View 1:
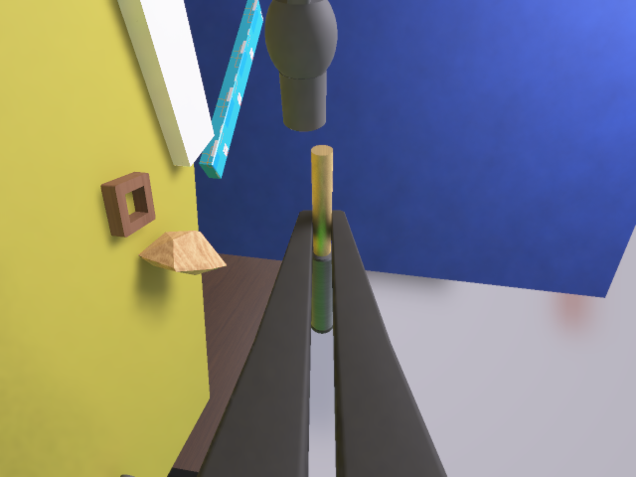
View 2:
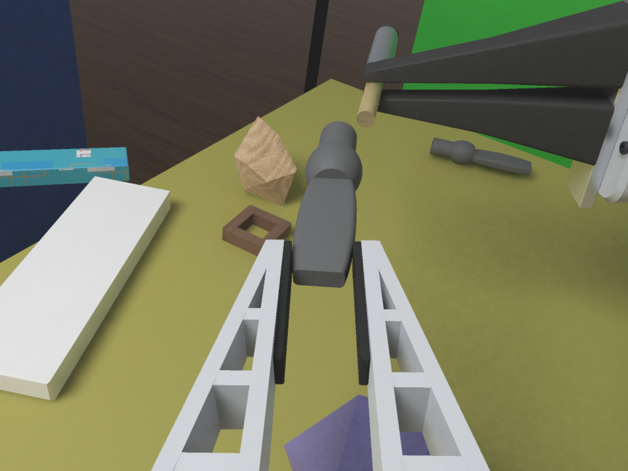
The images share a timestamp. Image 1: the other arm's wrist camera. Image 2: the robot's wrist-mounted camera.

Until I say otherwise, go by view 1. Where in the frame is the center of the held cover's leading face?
(304, 121)
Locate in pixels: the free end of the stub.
(322, 150)
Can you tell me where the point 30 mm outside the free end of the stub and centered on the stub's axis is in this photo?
(322, 30)
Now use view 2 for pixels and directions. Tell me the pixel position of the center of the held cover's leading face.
(338, 137)
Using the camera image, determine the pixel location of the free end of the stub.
(365, 119)
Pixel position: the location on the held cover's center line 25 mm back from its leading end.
(333, 175)
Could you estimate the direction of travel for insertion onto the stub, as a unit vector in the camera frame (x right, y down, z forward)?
[0.18, -0.60, 0.78]
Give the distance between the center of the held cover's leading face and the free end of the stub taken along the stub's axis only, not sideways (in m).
0.005
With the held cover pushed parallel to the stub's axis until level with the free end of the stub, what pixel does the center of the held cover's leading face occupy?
(340, 130)
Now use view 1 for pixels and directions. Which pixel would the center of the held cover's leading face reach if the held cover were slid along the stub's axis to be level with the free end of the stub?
(305, 136)
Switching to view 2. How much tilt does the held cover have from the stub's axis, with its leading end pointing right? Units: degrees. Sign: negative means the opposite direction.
-5
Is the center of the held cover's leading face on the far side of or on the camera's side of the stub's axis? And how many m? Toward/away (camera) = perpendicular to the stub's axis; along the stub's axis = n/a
0.007 m to the far side
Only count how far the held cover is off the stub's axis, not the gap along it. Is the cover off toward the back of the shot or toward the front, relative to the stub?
Toward the back
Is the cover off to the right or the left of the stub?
It's off to the left.
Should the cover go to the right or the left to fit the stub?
It should go to the right.
